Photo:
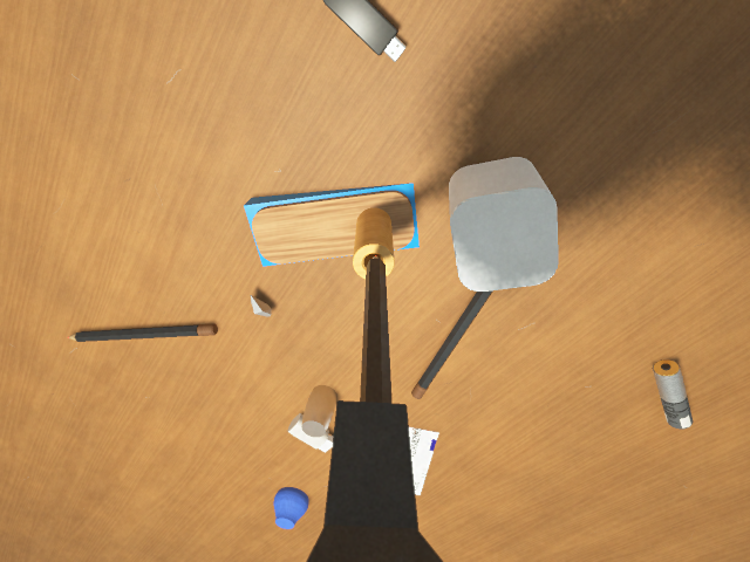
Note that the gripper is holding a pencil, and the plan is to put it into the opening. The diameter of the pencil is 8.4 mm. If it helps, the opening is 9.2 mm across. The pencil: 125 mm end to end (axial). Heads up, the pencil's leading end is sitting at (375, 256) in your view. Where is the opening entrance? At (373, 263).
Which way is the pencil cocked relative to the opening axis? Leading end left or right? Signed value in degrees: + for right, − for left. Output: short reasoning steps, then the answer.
Leading end at (375, 256)
50 mm back along its center line: (375, 313)
If it were straight, that would be at (375, 321)
The difference has a component of 0.0 px right
At about 2.84 px/mm, that's 0.0 / 2.84 = 0.0 mm
Its back end leans asin(0.0 / 50) = 0° that way
Answer: 0
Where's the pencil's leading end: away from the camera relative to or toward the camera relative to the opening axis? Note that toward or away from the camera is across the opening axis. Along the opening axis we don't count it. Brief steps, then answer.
Leading end at (375, 256), opening at (373, 263)
Gap along the axis ≈ 0.2 mm
Pushed straight in, it lands at (375, 256)
Its miss has a component of 7.0 px toward the camera
Scale that way ≈ 1.92 px/mm
Offset = 7.0 / 1.92 = 3.6 mm
Answer: Toward
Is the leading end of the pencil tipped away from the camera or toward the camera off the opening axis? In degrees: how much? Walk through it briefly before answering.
If it were straight, the pencil would be seen about 28° from end-on
It's seen about 23° from end-on
Its back end leans 28 - 23 = 5° toward the camera, so its leading end points away from the camera
Answer: 5° away
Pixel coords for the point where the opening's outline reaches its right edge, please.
(383, 263)
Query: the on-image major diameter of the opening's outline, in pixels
20
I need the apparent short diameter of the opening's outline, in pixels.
17
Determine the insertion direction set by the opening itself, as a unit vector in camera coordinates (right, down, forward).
[0.00, -0.51, 0.86]
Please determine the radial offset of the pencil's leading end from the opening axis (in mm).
3.8
